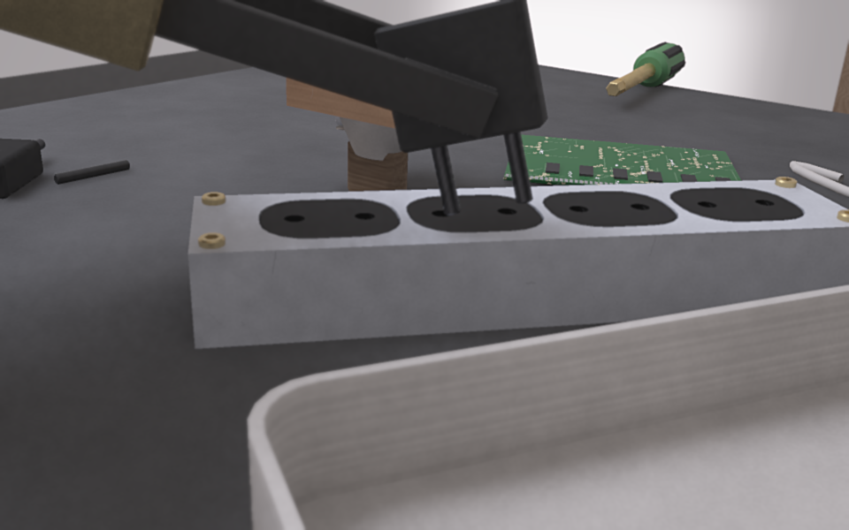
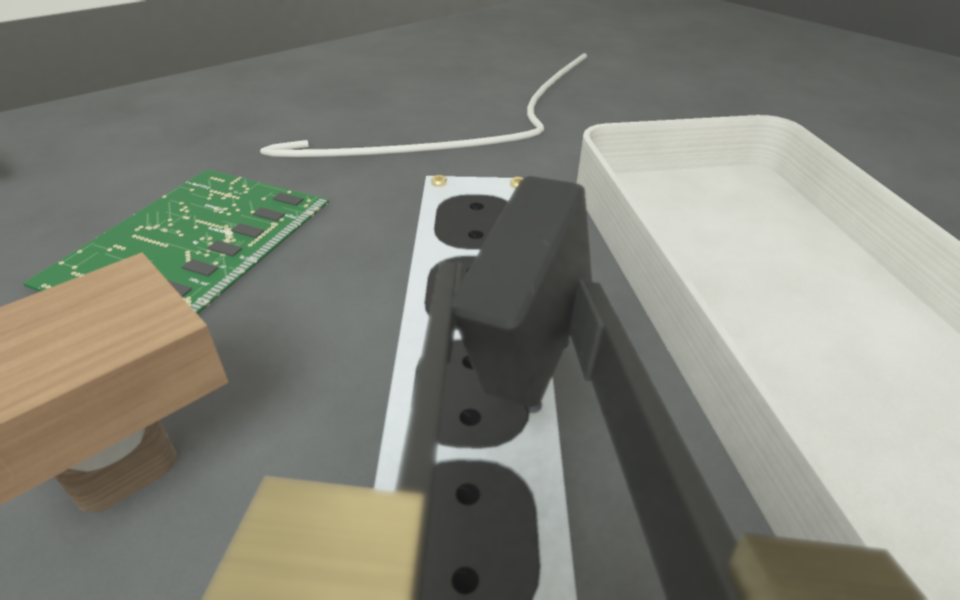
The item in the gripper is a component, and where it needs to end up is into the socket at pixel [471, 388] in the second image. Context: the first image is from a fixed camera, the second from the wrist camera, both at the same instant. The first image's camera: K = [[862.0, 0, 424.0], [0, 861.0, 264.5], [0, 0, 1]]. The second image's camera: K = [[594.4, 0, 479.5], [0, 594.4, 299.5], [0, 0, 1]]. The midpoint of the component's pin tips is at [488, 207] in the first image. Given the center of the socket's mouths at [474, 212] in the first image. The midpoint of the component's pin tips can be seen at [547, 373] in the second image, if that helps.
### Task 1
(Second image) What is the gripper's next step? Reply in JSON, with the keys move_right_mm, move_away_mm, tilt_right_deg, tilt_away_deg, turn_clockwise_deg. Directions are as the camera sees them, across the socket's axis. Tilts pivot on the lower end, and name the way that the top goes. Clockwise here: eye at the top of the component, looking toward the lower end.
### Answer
{"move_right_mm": -19.3, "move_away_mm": 0.4, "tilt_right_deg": 11, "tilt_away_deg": 13, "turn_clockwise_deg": -26}
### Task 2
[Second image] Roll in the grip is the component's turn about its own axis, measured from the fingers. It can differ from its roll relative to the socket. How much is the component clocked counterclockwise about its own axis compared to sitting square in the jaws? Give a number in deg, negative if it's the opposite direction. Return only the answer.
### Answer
-20.8
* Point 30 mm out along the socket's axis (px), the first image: [481, 106]
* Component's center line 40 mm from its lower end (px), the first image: [457, 50]
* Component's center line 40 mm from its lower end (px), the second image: [526, 272]
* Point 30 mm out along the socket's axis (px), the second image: [472, 300]
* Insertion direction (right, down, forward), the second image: [-0.02, 0.76, 0.65]
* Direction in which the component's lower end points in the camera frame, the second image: [0.20, 0.60, 0.78]
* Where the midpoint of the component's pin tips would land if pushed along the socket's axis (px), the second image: [544, 395]
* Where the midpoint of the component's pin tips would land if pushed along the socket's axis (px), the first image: [486, 237]
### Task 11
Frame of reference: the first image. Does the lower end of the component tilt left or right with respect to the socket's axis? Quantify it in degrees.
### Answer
Right, 15.1°
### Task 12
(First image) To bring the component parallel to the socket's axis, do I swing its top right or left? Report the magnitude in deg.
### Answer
Right, 15.1°
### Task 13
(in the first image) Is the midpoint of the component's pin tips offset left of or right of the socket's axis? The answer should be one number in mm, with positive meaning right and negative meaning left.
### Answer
3.6
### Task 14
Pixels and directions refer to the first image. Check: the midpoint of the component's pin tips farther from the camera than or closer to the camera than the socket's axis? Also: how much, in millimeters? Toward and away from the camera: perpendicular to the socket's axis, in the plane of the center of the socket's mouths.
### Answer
Closer, 18.9 mm
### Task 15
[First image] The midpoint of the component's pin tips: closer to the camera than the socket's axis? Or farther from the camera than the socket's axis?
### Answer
Closer
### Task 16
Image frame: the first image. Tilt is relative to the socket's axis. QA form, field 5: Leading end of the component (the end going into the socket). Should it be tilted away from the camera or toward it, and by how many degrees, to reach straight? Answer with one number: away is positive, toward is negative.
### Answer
8.6°
